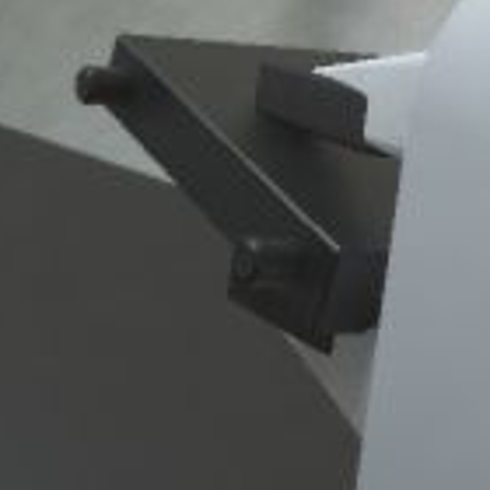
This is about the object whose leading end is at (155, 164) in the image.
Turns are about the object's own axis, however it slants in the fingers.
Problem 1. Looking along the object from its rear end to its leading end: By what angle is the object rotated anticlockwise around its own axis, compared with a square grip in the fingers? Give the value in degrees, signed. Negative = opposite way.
15
